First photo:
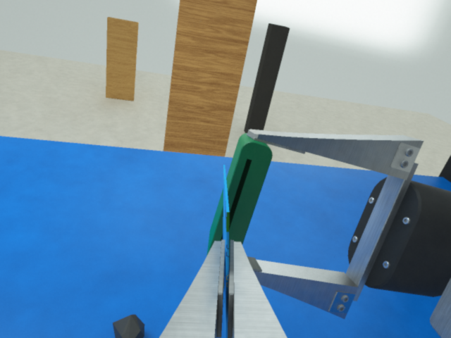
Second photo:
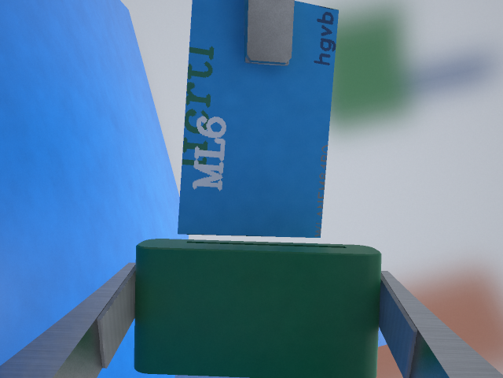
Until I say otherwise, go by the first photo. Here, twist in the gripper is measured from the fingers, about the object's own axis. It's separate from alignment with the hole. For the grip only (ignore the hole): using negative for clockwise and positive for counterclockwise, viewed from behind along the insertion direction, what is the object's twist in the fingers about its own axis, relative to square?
2°

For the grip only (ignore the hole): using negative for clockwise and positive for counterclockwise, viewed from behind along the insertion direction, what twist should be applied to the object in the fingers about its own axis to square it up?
-2°

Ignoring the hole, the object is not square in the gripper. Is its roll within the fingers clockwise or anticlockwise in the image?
Anticlockwise

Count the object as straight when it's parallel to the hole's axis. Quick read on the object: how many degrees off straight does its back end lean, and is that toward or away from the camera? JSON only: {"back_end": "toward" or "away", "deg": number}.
{"back_end": "toward", "deg": 2}

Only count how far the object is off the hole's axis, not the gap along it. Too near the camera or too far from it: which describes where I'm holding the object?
Too far from it.

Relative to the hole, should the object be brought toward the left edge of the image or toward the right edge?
It should be brought toward the right edge.

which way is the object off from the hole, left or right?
left

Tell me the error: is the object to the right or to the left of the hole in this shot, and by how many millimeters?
To the left, 6 millimeters

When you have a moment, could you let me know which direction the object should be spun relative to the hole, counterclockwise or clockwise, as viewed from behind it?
Clockwise

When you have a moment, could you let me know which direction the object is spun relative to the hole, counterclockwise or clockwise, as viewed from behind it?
Counterclockwise

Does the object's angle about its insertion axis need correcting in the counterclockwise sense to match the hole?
No.
